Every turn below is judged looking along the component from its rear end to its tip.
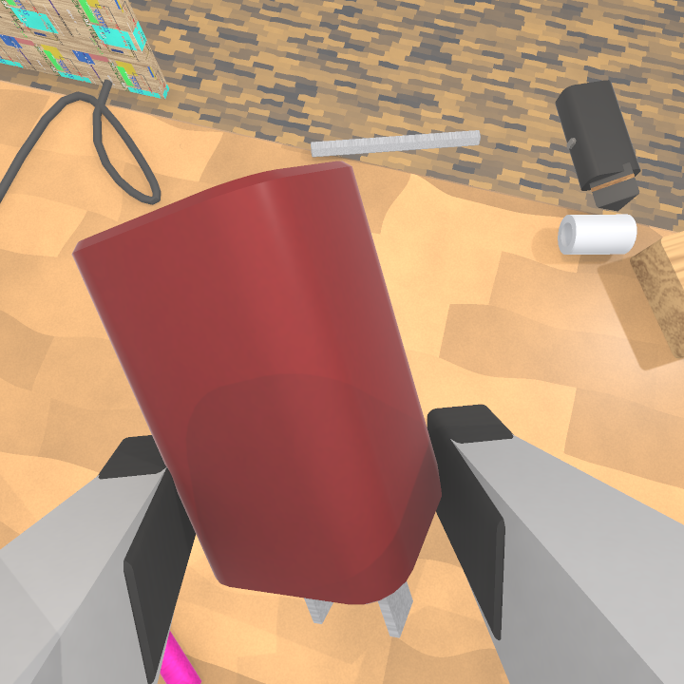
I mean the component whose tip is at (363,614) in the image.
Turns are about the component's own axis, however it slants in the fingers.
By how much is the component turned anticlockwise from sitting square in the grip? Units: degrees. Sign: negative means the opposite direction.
-31
